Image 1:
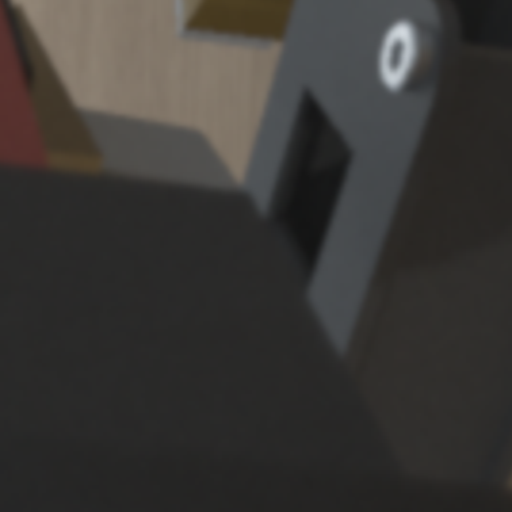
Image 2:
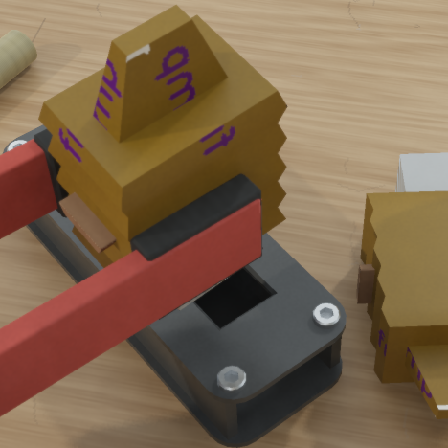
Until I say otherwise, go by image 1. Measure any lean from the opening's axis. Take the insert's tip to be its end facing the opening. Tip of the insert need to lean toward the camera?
Yes
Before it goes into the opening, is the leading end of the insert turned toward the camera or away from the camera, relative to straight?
away
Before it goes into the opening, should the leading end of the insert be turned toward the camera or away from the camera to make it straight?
toward
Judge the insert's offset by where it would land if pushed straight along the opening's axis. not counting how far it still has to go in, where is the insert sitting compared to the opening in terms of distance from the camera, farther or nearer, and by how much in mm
nearer, 9.1 mm
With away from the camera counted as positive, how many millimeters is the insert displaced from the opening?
-9.1 mm
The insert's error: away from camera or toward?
Toward the camera.
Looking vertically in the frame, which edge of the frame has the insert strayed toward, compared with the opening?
The bottom edge
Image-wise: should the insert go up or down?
Up
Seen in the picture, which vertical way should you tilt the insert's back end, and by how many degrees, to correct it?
Down, 3°
